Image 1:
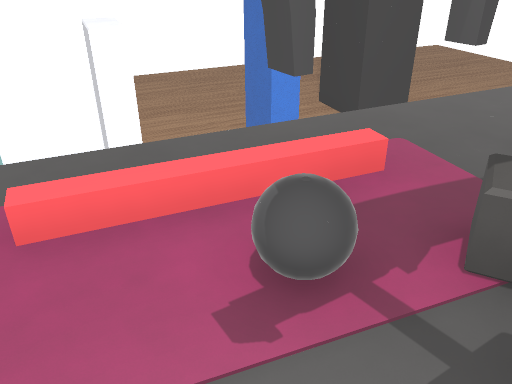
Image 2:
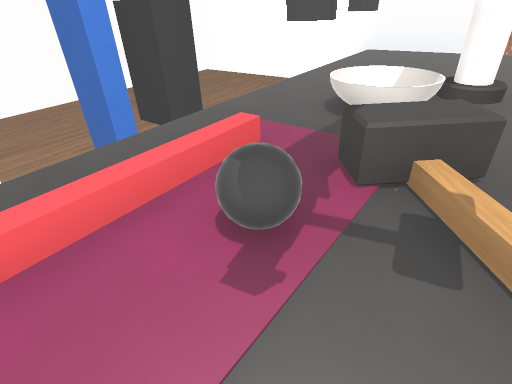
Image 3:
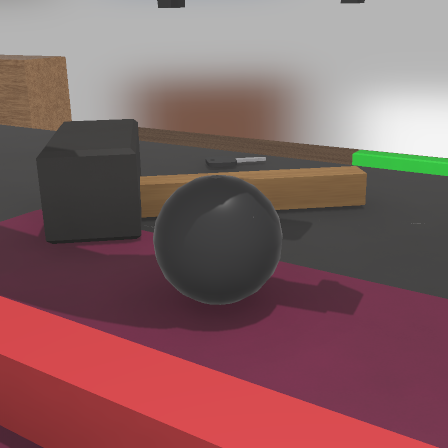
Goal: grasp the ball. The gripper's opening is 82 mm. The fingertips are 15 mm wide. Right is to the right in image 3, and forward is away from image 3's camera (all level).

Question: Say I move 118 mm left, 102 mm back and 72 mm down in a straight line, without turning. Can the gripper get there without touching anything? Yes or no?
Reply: Yes
